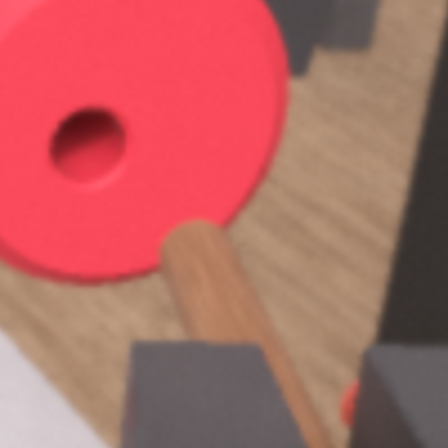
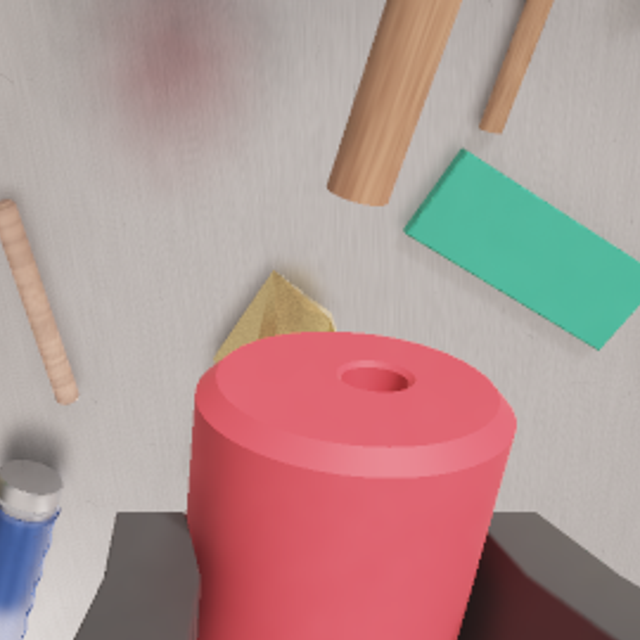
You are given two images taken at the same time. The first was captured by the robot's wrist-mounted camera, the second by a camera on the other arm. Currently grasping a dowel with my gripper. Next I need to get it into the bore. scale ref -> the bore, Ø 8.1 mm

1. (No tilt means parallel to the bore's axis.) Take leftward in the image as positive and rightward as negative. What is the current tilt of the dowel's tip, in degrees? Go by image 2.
11°

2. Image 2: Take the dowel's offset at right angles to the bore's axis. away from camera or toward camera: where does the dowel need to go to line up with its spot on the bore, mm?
toward camera, 1 mm

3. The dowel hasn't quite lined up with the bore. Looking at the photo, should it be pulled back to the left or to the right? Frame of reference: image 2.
It should be pulled back to the right.

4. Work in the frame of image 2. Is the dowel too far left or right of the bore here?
left
